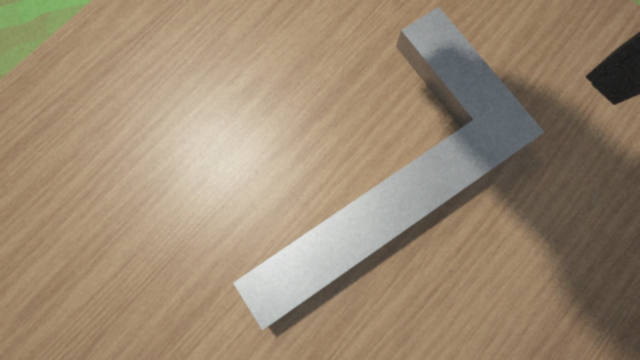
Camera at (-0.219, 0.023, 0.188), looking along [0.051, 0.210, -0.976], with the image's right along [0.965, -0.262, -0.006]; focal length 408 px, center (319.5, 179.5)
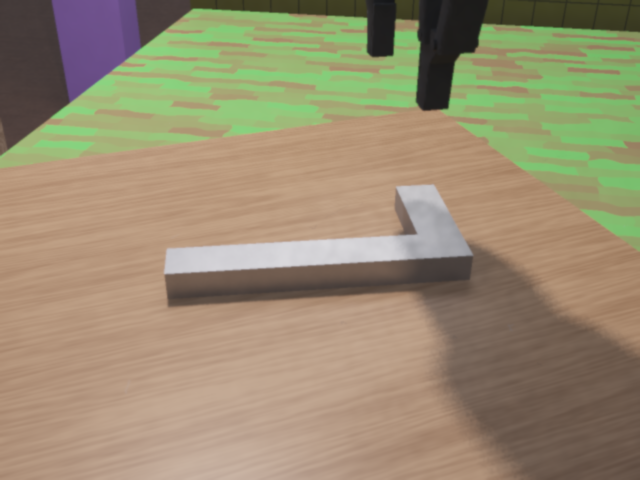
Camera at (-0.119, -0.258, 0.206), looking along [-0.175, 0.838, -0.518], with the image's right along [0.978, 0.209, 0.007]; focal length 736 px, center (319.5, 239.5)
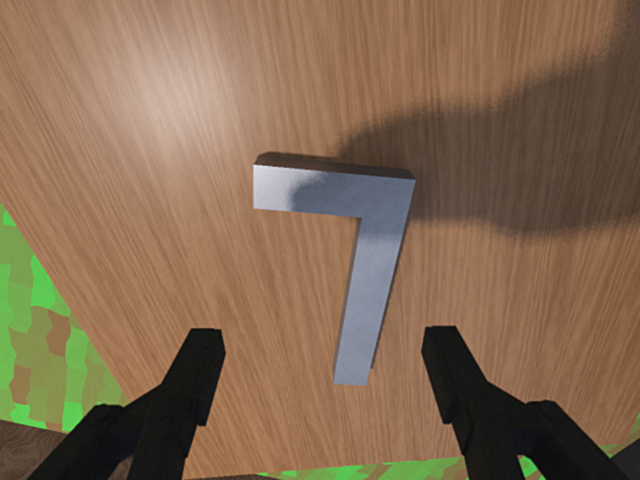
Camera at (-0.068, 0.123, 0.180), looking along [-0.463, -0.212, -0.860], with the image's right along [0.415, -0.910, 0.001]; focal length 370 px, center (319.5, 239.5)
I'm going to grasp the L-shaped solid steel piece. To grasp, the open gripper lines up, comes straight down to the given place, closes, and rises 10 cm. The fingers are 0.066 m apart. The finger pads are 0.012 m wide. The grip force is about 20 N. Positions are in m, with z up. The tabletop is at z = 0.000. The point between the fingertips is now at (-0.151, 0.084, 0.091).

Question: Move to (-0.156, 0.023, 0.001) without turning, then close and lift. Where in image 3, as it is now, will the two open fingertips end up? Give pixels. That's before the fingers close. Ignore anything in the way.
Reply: (356, 263) and (470, 262)

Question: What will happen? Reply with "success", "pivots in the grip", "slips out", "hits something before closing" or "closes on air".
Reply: hits something before closing

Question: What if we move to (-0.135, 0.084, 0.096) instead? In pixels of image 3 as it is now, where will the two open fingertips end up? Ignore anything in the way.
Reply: (236, 318) and (455, 316)

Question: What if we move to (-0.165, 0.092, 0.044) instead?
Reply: (220, 279) and (365, 278)

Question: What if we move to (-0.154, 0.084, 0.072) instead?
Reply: (232, 309) and (405, 307)

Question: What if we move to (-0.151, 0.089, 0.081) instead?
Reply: (216, 315) and (403, 313)

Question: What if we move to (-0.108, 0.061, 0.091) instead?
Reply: (343, 269) and (568, 266)

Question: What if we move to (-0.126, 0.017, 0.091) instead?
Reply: (436, 352) and (631, 350)

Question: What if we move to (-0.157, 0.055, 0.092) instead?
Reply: (299, 378) and (485, 376)
